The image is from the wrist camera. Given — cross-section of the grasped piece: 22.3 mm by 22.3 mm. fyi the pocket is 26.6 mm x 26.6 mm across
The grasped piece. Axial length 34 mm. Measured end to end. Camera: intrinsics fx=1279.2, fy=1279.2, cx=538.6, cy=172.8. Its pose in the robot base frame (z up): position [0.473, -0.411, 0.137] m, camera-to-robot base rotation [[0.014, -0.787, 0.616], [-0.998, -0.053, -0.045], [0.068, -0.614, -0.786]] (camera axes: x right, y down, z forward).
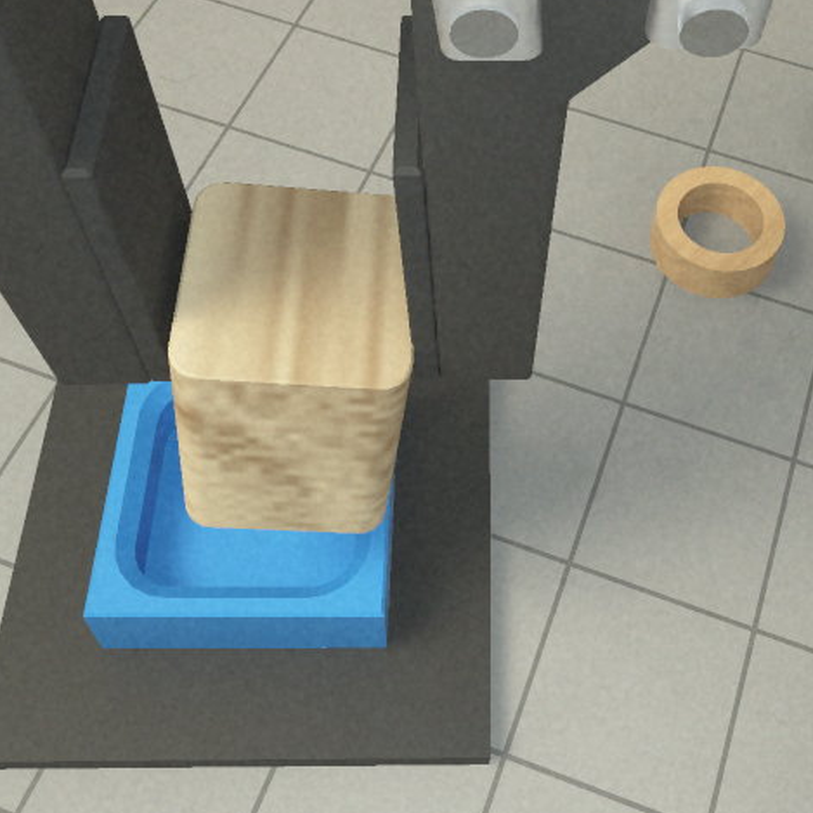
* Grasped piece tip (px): [293, 439]
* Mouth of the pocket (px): [251, 476]
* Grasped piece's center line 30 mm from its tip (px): [299, 304]
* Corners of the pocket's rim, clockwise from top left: [160, 381], [364, 383], [351, 581], [125, 580]
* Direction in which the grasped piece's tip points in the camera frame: [-0.17, 0.61, 0.78]
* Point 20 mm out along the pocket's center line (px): [232, 401]
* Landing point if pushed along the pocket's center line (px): [302, 487]
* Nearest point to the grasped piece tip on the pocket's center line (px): [239, 428]
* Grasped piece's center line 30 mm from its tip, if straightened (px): [268, 302]
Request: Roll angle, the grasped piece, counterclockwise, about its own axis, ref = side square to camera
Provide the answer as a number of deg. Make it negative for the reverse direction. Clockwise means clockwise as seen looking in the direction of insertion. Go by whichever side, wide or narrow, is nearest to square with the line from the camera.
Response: -3
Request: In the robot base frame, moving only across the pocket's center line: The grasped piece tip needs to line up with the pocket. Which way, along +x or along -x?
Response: +x
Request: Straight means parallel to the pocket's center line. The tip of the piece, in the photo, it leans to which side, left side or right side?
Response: left
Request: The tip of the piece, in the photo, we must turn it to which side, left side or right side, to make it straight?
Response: right
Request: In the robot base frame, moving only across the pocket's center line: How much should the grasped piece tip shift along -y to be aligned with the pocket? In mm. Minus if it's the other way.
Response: -6.5
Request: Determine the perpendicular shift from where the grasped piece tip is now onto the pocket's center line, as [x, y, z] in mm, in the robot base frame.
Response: [1.2, 6.5, 0.0]
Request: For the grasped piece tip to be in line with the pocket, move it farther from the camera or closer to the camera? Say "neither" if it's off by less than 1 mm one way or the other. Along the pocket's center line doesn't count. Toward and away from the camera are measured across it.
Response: Farther
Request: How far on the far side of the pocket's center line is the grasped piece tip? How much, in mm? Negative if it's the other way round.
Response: -3.2
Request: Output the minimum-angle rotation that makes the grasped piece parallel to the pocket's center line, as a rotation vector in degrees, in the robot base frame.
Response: [-6, 0, 0]
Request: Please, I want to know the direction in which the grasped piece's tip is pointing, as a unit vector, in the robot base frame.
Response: [0.00, 0.10, -0.99]
